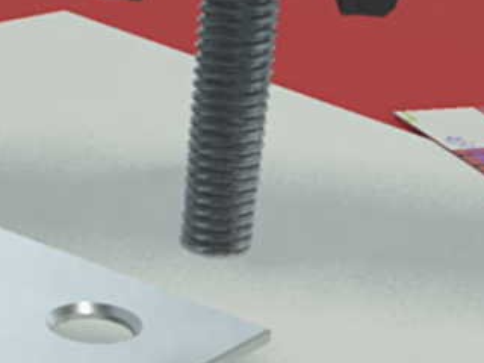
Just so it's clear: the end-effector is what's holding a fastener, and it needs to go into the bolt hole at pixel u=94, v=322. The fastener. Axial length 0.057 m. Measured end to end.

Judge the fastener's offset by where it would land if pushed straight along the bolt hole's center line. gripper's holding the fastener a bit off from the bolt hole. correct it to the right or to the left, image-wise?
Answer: to the left

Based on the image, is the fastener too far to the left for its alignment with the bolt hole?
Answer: No

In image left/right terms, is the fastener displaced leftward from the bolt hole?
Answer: No

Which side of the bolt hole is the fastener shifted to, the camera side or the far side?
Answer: The far side, 5.9 mm.

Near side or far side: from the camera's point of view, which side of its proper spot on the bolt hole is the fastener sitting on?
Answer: Far side
